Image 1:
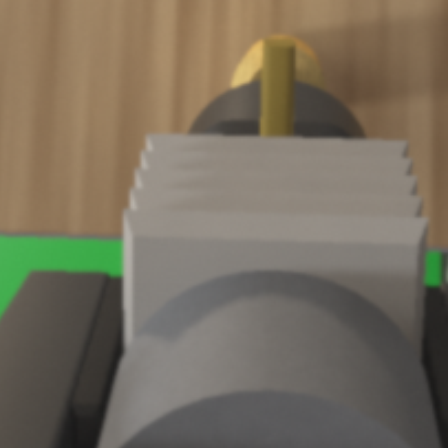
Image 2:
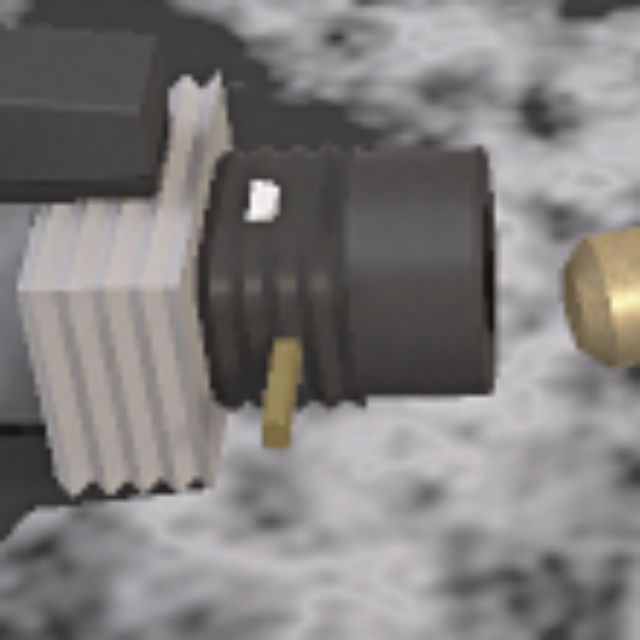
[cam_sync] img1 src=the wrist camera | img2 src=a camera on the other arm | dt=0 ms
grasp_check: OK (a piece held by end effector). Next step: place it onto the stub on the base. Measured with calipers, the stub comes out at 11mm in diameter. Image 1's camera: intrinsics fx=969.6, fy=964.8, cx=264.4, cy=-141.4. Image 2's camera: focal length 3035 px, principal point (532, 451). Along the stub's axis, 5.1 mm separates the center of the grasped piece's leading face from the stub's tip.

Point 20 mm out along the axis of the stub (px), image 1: (275, 116)
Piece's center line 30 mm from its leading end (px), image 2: (129, 282)
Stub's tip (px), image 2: (572, 309)
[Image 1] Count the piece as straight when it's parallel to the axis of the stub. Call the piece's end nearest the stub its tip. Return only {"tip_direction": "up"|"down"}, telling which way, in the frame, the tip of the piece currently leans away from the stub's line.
{"tip_direction": "up"}
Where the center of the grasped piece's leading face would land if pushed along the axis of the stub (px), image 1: (277, 159)
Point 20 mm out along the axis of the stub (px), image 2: (333, 361)
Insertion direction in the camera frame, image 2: [0.96, -0.22, 0.18]
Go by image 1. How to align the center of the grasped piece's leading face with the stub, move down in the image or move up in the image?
Up
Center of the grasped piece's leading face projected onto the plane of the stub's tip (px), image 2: (547, 258)
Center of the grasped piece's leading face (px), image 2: (488, 271)
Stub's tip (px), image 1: (278, 93)
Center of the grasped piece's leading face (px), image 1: (276, 167)
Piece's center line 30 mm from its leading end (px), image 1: (272, 359)
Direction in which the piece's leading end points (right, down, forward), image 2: [1.00, -0.03, -0.07]
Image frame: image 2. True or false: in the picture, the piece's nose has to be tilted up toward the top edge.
True
